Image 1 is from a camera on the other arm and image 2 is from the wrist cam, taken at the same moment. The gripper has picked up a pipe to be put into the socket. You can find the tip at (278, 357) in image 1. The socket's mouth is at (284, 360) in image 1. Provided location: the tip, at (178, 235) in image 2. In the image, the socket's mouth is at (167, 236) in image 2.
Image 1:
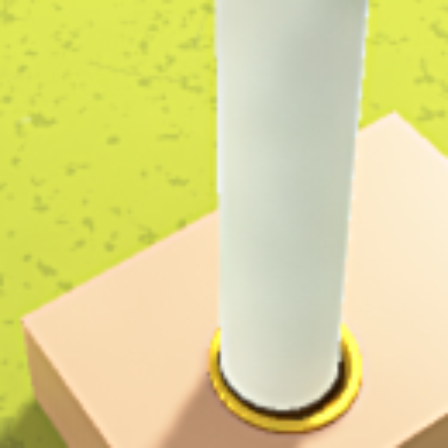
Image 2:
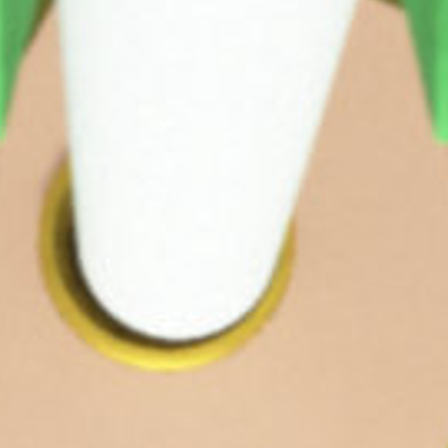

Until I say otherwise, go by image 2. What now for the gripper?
Shift the pipe 1.1 mm left. Then slide it straight in.
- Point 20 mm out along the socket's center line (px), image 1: (287, 286)
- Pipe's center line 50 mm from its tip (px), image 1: (286, 153)
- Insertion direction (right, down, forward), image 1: [0.09, 0.74, 0.67]
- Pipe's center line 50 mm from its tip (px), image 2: (194, 81)
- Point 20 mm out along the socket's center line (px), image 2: (171, 183)
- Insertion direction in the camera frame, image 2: [-0.04, 0.40, 0.92]
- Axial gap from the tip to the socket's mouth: 0.2 mm
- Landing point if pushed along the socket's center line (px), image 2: (178, 236)
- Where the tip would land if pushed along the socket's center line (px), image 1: (278, 357)

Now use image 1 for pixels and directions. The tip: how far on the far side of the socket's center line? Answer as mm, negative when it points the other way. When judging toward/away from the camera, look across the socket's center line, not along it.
0.4
